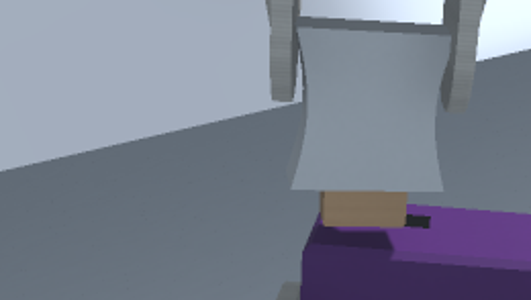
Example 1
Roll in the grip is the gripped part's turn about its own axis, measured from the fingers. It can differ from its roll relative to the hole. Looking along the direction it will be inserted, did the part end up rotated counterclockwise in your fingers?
Yes

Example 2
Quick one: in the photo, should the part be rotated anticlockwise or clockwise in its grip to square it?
It should be rotated clockwise in its grip.

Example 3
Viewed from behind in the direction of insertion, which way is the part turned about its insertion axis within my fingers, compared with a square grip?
Anticlockwise

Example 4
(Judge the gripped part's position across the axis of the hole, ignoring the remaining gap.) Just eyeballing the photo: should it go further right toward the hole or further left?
It should go further right.

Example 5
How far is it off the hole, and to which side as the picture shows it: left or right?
3.9 mm to the left

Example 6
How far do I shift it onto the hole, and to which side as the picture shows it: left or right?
3.9 mm to the right

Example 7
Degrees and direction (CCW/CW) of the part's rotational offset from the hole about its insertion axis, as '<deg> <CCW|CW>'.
13 CCW

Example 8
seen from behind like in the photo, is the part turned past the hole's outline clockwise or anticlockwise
anticlockwise

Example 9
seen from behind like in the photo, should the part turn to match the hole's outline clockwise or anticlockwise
clockwise

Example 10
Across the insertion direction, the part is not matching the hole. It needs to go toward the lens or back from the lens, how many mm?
Back from the lens, 9.0 mm.

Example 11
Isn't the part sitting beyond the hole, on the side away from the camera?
No

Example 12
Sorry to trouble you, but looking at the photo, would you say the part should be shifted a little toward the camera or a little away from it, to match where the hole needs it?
away
